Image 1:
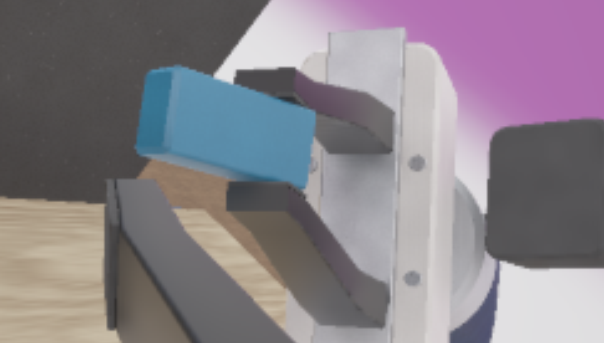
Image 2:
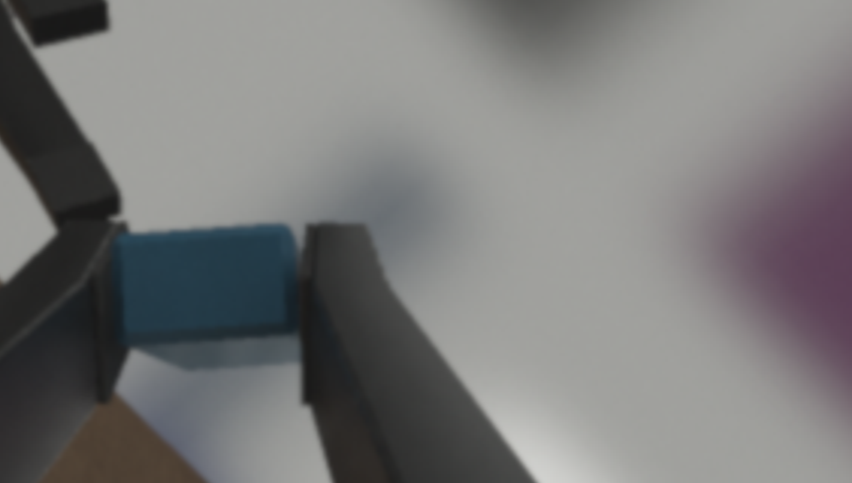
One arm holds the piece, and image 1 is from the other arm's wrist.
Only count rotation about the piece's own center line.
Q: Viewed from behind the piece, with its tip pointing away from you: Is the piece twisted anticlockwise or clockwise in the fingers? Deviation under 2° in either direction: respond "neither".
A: anticlockwise
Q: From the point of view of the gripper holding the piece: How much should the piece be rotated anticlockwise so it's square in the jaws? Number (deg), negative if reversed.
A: -4
